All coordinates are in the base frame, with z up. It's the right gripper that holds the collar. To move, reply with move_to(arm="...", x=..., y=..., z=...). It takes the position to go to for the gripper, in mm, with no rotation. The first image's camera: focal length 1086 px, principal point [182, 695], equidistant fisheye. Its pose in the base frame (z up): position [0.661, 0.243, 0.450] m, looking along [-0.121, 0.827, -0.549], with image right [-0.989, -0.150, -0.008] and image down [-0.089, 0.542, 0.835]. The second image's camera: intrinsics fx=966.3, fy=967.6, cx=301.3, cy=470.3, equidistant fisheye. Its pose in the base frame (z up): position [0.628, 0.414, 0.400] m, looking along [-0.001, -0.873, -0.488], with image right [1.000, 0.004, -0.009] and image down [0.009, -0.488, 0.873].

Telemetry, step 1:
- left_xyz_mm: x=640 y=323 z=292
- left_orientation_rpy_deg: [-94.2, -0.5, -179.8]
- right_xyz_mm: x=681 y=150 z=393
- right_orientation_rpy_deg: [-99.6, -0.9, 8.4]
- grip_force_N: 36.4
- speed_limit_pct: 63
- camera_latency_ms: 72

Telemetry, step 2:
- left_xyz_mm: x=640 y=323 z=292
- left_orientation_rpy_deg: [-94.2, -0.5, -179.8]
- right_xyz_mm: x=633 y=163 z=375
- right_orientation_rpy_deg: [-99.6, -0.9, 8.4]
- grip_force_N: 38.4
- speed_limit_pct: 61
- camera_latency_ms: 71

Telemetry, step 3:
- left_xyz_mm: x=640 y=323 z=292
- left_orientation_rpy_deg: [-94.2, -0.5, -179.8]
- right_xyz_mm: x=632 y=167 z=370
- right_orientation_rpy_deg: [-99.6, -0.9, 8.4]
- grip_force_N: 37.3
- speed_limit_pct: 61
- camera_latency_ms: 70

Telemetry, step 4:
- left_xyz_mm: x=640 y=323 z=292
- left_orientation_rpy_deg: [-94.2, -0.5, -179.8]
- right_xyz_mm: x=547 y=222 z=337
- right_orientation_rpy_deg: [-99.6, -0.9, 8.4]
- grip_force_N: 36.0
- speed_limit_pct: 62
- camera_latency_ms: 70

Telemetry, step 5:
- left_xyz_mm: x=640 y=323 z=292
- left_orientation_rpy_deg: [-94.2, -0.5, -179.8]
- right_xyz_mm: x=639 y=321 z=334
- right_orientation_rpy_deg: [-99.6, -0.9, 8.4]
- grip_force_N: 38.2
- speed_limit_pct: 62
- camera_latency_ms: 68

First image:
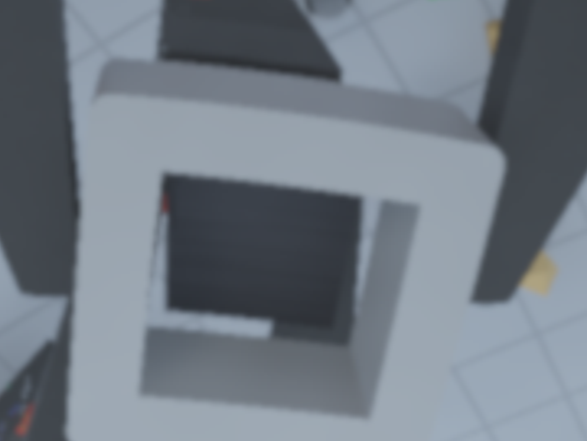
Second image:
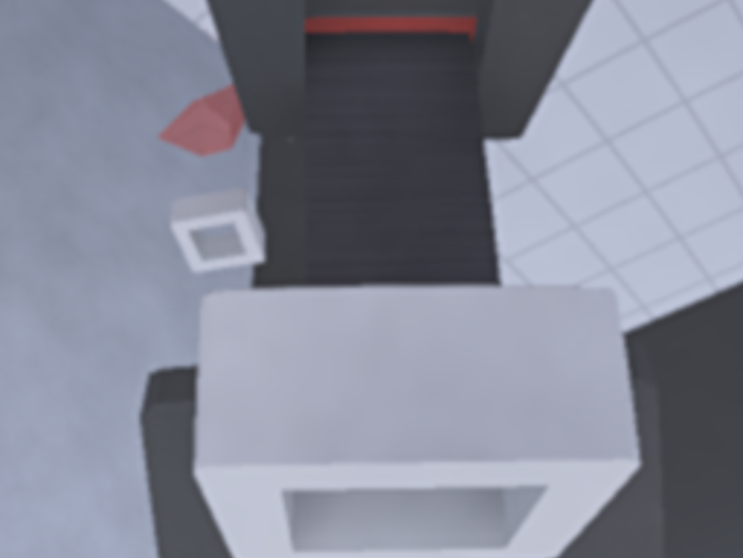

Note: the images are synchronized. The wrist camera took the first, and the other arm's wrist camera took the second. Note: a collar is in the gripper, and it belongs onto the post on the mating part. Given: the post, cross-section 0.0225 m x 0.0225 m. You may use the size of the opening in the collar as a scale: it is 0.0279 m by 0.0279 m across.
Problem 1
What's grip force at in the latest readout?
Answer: 38.2 N
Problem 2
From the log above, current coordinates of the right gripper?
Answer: x=639 y=321 z=334
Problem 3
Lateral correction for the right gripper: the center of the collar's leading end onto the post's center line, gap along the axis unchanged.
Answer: move_to(arm="right", x=639, y=321, z=334)
